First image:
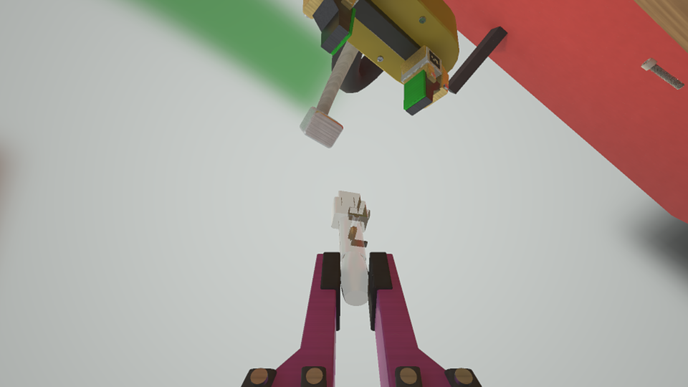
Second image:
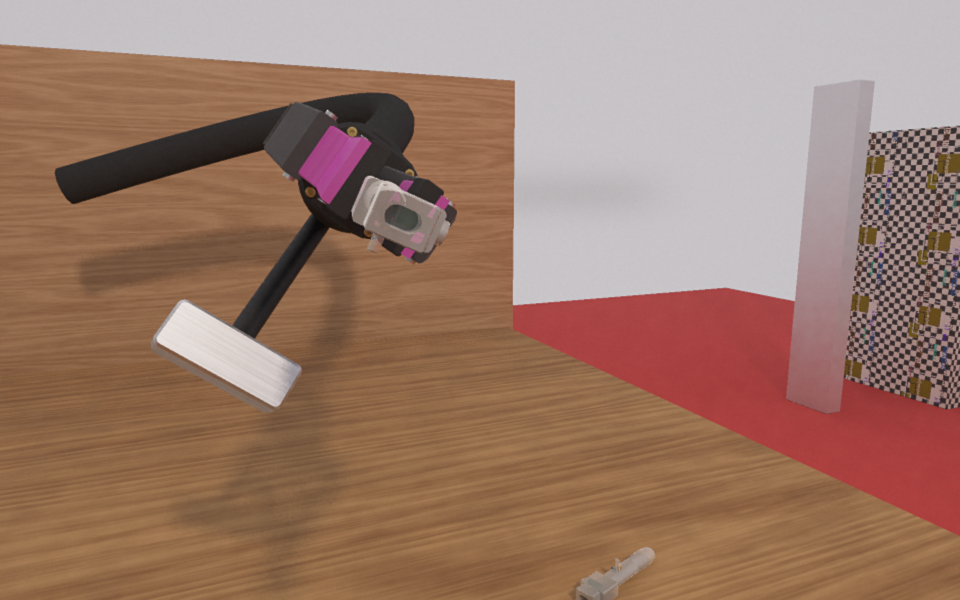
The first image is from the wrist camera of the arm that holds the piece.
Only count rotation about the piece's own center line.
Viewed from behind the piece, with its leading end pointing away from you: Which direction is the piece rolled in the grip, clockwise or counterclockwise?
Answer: clockwise

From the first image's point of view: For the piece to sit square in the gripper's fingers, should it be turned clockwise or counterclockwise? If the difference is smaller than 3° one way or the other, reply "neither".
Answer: counterclockwise

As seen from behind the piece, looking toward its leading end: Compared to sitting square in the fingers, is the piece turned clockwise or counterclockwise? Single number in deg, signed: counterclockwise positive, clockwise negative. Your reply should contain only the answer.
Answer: -11.4
